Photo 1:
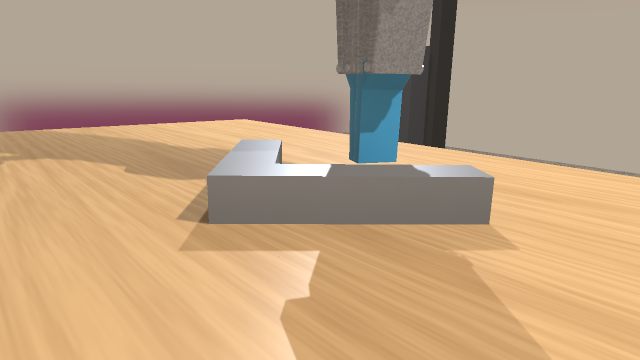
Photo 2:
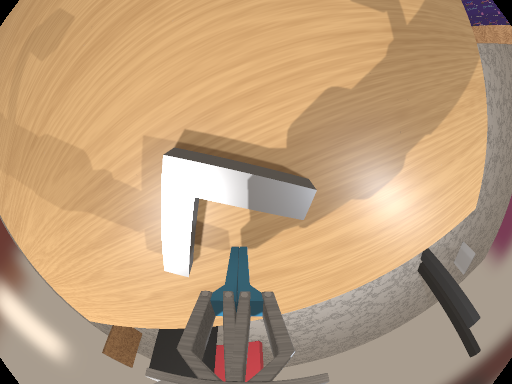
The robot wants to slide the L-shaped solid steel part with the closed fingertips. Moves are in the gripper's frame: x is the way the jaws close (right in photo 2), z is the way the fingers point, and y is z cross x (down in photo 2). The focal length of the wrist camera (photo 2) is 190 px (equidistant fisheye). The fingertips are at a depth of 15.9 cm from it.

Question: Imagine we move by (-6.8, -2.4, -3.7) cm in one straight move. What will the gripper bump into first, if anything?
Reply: Nothing

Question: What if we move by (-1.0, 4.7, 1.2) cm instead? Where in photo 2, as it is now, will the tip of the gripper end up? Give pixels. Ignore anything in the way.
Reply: (233, 277)
